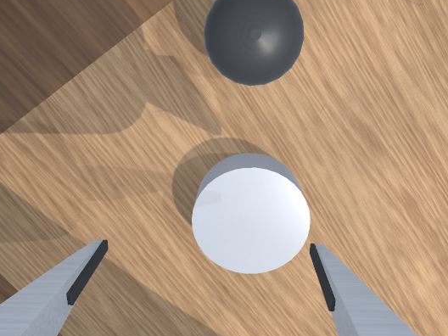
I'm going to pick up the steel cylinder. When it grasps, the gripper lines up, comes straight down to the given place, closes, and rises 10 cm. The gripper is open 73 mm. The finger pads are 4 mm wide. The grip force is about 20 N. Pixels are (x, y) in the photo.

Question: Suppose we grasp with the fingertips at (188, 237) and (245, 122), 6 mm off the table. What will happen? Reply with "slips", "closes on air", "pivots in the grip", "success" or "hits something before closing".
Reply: slips
